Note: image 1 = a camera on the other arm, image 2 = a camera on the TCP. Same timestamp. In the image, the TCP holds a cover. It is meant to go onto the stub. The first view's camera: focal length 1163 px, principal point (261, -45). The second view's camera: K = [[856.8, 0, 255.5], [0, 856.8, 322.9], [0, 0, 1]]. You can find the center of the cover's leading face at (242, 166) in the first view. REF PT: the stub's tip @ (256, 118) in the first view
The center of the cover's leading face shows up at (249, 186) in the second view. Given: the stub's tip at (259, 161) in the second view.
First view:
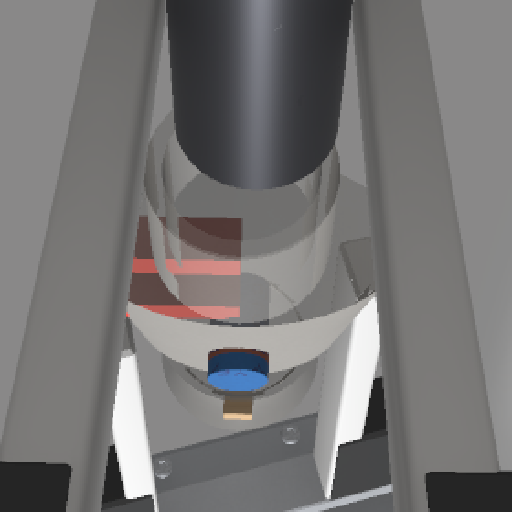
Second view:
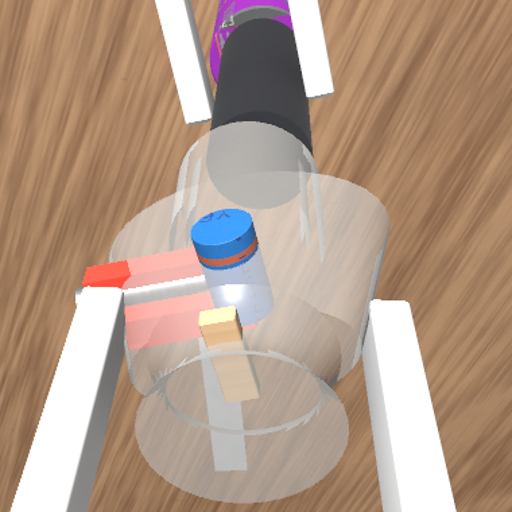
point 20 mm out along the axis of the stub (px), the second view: (258, 204)
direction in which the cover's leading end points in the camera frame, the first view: [0.02, -0.64, -0.76]

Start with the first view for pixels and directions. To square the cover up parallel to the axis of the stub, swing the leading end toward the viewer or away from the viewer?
away

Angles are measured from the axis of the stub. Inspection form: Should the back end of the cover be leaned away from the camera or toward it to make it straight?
The back end should be leaned 3° toward the camera.
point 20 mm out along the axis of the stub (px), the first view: (254, 192)
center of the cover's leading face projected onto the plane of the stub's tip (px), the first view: (242, 121)
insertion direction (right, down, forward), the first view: [0.02, -0.68, -0.73]
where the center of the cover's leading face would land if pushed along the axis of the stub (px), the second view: (250, 161)
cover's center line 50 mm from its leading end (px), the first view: (240, 304)
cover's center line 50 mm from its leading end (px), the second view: (244, 338)
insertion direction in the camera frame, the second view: [0.02, -0.59, 0.81]

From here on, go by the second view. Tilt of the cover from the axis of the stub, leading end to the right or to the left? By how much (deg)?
left, 1°
